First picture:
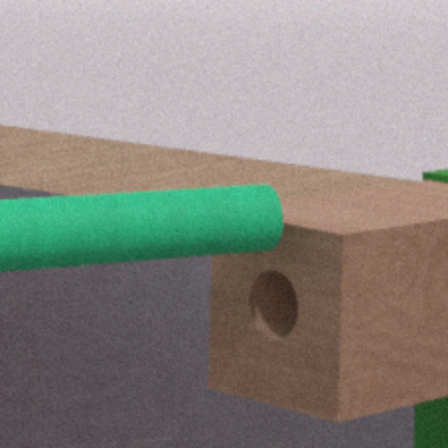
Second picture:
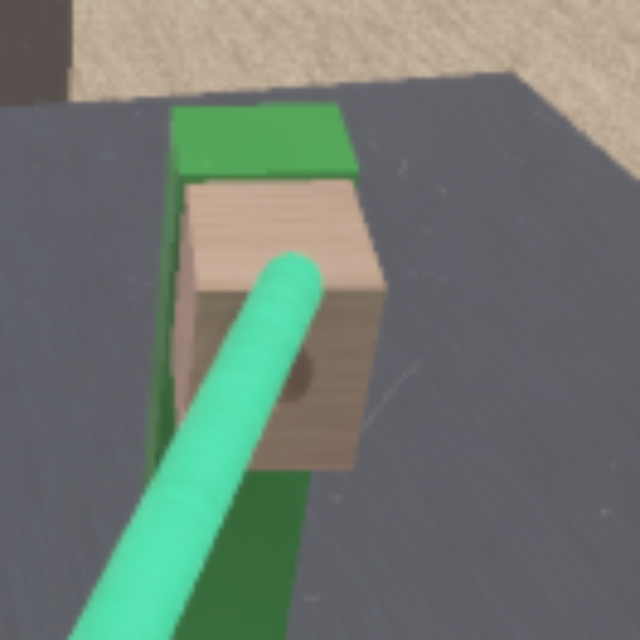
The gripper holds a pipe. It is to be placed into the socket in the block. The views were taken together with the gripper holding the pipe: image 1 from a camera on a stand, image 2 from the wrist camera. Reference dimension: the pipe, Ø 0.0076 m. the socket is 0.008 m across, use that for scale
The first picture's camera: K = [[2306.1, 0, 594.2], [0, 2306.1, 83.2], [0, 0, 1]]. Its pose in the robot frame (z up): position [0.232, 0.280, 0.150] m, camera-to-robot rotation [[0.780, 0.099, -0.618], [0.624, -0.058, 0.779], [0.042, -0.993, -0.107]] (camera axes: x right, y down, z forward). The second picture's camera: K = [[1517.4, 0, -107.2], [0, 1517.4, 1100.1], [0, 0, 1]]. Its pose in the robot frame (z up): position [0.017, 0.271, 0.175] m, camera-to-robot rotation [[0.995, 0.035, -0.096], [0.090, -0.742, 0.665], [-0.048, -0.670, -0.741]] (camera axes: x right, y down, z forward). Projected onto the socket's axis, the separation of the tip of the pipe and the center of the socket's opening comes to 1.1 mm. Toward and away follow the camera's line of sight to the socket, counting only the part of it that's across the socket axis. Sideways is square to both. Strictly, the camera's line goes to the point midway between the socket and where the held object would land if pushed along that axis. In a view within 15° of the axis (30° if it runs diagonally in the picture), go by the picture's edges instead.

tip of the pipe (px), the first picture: (266, 217)
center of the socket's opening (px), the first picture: (273, 304)
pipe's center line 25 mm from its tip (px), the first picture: (59, 231)
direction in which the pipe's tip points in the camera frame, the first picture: [0.80, -0.03, 0.59]
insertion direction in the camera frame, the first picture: [0.62, -0.06, 0.78]
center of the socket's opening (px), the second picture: (278, 375)
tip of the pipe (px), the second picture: (289, 288)
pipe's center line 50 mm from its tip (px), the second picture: (193, 487)
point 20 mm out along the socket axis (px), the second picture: (293, 451)
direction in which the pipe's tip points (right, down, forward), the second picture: [0.34, -0.71, 0.62]
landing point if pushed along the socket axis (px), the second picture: (288, 285)
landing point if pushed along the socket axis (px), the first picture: (274, 216)
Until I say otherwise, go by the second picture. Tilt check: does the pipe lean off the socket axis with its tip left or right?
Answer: right
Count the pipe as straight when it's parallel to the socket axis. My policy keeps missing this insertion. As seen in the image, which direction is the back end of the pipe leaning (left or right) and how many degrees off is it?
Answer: Left, 14 degrees
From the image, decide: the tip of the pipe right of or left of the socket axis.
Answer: right
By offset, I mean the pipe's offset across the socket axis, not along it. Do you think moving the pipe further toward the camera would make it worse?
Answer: Yes
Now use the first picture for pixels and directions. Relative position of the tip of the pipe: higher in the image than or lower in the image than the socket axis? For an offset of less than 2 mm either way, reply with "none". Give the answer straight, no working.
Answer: higher
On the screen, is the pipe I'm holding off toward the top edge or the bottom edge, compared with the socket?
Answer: top
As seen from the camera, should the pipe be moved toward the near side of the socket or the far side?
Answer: far
